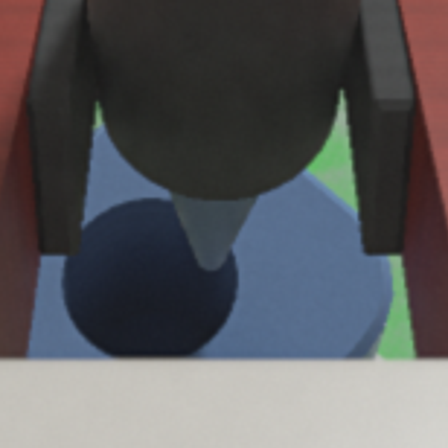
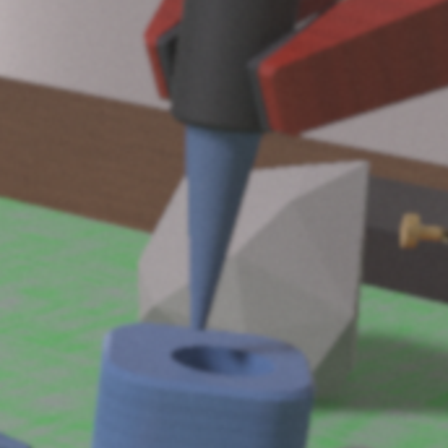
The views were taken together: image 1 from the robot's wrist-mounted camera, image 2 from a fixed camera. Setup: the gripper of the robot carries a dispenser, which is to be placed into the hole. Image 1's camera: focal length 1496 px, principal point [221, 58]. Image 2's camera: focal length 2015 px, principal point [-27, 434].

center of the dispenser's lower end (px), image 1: [210, 258]
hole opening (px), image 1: [150, 279]
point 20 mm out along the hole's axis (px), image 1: [142, 185]
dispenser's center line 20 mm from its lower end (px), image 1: [215, 161]
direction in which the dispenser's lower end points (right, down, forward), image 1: [-0.02, 0.48, 0.88]
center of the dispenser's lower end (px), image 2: [198, 328]
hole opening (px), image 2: [222, 360]
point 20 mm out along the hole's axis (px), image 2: [240, 229]
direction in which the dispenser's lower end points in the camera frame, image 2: [-0.09, 0.95, 0.30]
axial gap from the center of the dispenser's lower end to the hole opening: 3.6 mm
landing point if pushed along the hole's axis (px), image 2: [195, 351]
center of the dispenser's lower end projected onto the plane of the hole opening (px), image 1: [210, 272]

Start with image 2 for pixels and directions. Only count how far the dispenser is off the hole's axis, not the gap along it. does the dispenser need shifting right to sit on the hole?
yes

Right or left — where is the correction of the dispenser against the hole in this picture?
Right

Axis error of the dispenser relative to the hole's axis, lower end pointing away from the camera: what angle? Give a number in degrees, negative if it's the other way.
-1

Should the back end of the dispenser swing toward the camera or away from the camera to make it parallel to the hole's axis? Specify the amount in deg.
toward, 1°

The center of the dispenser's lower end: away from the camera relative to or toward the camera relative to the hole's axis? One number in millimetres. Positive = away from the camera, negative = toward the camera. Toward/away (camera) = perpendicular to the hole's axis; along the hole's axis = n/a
3.2

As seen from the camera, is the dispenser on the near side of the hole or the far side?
far

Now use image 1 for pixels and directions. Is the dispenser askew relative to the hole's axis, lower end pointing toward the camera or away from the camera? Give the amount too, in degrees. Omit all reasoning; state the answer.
away, 1°

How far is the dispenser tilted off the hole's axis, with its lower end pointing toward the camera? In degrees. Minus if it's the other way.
-1
